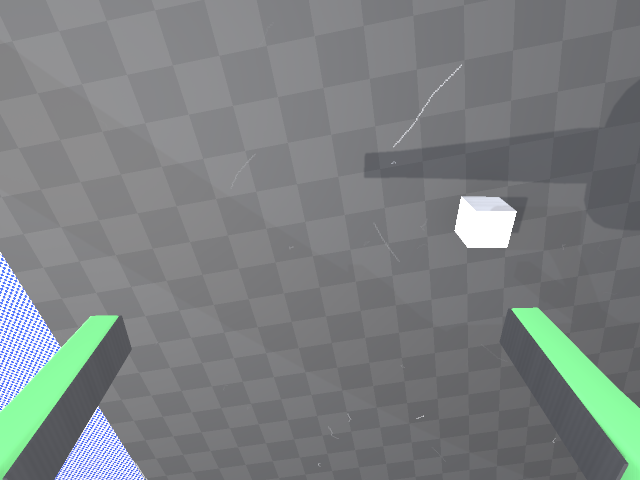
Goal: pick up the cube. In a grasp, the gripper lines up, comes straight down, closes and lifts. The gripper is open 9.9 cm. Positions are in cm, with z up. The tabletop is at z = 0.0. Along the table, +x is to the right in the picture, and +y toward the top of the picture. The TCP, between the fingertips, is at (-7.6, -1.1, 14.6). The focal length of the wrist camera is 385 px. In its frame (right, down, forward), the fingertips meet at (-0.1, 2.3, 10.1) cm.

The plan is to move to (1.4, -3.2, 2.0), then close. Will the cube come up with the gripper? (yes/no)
yes

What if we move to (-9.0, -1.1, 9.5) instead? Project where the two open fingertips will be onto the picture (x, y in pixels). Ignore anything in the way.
(147, 243) and (407, 239)

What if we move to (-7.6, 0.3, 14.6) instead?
(115, 289) and (514, 282)

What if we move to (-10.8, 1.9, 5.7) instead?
(126, 142) and (354, 139)
